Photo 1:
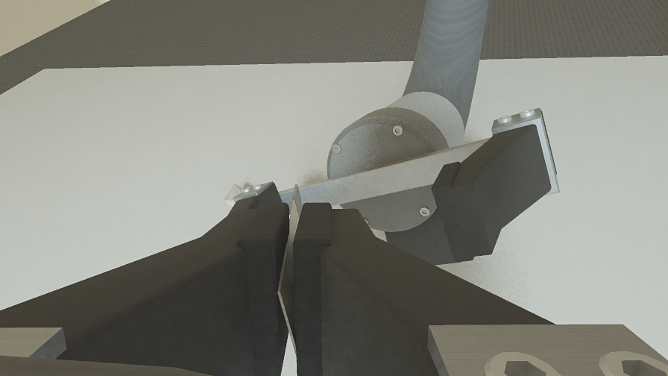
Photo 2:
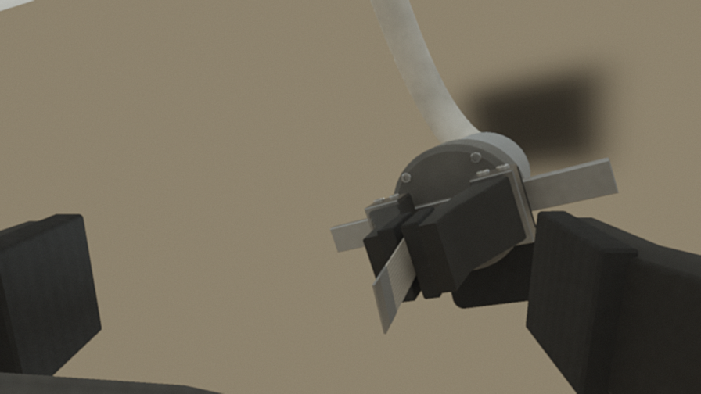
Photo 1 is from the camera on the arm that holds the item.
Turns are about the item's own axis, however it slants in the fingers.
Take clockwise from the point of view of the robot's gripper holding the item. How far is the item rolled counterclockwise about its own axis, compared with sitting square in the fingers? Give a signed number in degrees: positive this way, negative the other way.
10

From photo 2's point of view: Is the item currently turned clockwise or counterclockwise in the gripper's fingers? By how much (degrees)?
Clockwise, 10°
